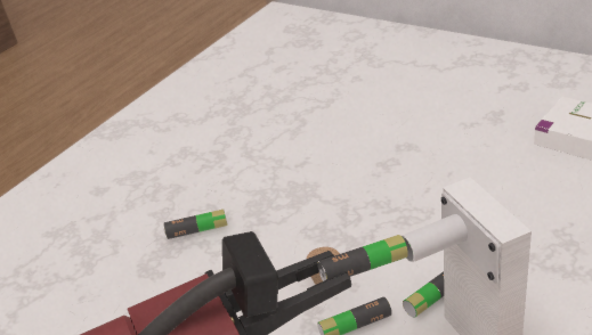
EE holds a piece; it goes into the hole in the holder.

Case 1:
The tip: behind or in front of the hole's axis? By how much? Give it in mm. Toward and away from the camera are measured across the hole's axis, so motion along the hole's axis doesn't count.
Unclear from this view: somewhere between 3.0 mm in front and 8.0 mm behind. I'd look again from closer, or from another side.
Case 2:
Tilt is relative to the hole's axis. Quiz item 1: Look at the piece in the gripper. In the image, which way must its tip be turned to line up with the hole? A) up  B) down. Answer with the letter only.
A
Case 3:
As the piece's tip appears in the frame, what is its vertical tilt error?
Tip tilted down
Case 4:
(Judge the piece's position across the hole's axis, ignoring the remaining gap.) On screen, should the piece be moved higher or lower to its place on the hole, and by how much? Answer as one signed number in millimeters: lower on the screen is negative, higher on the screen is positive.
-3.3 mm
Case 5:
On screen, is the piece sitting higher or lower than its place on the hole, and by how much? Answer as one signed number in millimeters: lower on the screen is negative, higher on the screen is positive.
+3.3 mm
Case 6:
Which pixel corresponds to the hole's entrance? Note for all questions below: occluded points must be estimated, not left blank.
(406, 249)
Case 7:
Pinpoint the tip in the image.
(402, 246)
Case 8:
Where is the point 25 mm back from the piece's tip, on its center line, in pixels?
(372, 256)
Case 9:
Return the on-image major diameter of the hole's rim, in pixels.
26 px
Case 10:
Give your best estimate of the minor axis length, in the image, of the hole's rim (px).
9 px
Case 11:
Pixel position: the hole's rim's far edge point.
(402, 250)
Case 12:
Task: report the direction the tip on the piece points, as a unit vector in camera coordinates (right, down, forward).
[0.93, -0.30, 0.22]
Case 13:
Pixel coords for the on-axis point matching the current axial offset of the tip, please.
(404, 249)
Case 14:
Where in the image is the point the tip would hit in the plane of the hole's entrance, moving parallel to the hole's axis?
(404, 245)
